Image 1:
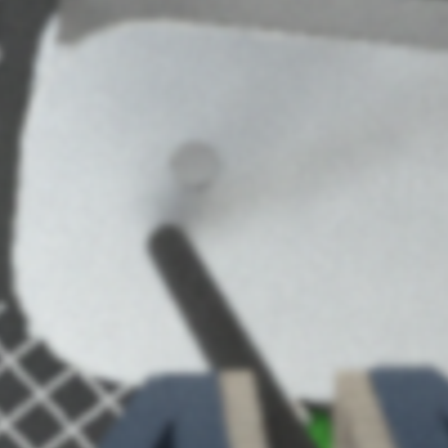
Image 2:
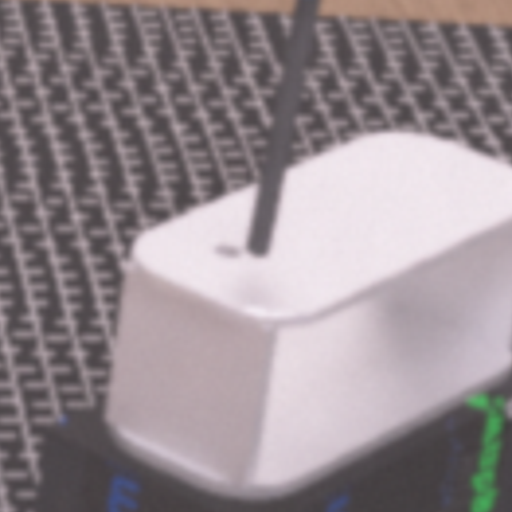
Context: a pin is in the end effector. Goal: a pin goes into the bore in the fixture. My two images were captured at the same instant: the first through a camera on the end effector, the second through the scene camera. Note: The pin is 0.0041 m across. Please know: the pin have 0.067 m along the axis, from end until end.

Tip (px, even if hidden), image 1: (166, 243)
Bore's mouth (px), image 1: (194, 166)
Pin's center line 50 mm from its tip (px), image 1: (281, 442)
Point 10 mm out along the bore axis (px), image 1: (199, 194)
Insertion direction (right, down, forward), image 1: [-0.03, -0.34, 0.94]
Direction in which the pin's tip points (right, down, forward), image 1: [-0.17, -0.33, 0.93]
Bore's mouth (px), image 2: (227, 251)
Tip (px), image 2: (256, 254)
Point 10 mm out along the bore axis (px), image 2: (235, 197)
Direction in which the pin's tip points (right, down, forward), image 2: [-0.13, 0.95, 0.30]
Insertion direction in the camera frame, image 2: [-0.05, 0.91, 0.40]
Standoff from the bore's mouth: 2.7 mm
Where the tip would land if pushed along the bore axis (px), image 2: (254, 269)
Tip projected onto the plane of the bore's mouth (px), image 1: (165, 235)
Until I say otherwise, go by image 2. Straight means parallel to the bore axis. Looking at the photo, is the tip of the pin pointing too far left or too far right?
It's pointing too far left.
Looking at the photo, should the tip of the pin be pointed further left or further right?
It should be pointed further right.
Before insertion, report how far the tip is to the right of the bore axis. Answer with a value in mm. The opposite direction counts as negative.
+4.8
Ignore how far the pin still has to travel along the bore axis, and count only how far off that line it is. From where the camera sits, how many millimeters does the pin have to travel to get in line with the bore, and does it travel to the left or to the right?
4.8 mm, to the left
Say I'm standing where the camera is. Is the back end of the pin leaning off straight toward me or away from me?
Away
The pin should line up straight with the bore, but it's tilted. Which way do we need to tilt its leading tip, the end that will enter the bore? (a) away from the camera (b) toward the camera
a
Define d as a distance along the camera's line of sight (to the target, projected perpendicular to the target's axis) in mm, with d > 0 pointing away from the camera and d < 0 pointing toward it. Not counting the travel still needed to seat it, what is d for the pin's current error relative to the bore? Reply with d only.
-5.4
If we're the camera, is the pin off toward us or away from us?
toward us
